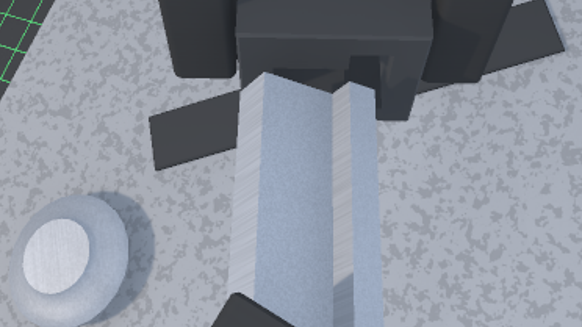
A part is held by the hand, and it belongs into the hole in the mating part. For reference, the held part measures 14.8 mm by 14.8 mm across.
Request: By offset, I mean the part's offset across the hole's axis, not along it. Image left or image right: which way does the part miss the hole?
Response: Image left
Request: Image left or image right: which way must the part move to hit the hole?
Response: Image right
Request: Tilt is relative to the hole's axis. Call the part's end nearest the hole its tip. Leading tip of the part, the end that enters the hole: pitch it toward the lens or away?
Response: Toward the lens
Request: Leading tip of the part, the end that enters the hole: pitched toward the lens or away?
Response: Away
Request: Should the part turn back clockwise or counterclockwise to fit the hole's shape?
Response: counterclockwise
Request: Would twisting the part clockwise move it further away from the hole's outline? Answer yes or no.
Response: Yes
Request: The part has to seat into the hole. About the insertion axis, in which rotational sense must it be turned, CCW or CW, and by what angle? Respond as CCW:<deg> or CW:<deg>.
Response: CCW:31.1
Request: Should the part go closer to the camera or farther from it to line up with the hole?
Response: Farther
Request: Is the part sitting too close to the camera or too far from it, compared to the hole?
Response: Too close
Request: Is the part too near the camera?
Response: Yes
